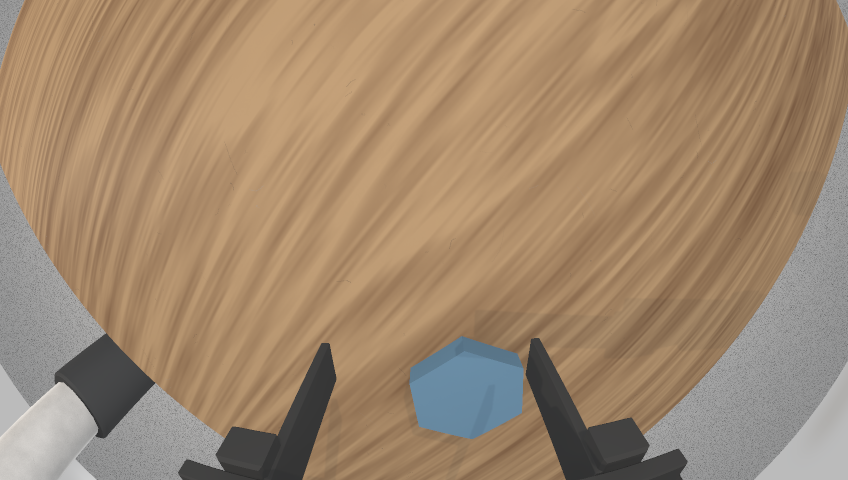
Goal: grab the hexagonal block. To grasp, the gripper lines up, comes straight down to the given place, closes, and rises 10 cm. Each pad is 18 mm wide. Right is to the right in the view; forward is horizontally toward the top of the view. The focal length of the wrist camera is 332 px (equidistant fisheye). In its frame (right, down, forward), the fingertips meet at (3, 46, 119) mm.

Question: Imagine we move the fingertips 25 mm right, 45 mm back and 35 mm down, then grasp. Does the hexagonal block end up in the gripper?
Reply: Yes

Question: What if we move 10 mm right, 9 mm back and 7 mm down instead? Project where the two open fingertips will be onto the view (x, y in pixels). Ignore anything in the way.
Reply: (364, 370) and (543, 362)

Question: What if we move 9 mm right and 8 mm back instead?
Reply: (358, 378) and (545, 371)
